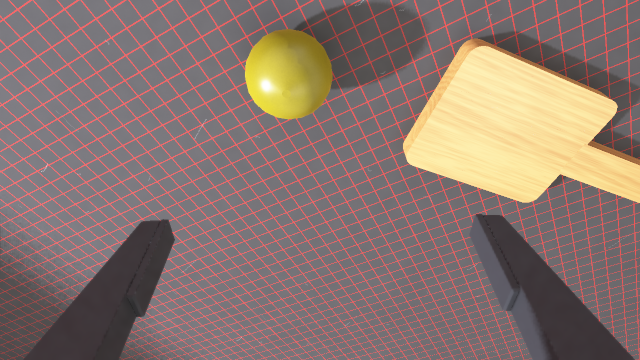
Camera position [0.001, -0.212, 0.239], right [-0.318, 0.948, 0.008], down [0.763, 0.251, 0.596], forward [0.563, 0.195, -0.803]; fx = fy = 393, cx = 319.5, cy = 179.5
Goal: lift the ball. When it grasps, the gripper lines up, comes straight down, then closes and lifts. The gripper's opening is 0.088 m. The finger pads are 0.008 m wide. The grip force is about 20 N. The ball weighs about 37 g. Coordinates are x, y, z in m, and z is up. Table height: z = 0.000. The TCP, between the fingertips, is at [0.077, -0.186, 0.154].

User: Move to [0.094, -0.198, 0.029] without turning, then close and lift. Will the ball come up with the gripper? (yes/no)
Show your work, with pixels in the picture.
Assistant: Open fingertips: [211, 92] and [366, 89]
Their height above the table: 0.029 m
Way in: clear.
The fingers overlap it by 0.019 m from their tips.
Width at the pads: 0.046 m
Once gripped, the pads press on it about 15° from head-on.
Weight: about 37 g
Center of mass: [289, 75], 0.007 m horizontally from the middle of where it's gripped
The pads can hold that.
Answer: yes

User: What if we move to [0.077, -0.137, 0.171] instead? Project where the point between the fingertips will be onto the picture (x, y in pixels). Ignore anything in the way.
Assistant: [484, 304]

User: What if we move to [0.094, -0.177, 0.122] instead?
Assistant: [327, 205]

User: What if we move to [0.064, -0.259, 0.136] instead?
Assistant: [86, 86]

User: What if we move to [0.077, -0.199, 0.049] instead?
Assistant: [294, 75]

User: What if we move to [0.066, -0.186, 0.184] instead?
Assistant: [339, 284]

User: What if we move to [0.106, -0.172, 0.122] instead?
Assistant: [329, 228]

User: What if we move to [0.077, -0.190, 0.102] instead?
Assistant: [308, 133]

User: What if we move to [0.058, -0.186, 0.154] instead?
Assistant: [344, 176]
